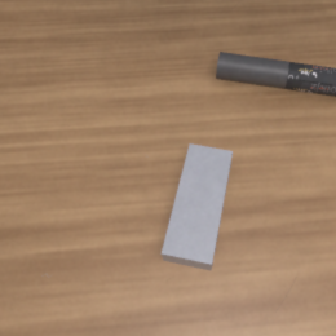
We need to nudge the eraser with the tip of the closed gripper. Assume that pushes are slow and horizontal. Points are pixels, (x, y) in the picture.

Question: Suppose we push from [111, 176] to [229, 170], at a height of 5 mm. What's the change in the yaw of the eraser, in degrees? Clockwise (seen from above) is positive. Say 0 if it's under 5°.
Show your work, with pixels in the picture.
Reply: In the picture, it goes mostly right.
The center of mass is at [199, 203].
The push's line passes above the center of mass.
Pushing right, above the center of mass, turns it clockwise.
Answer: 44
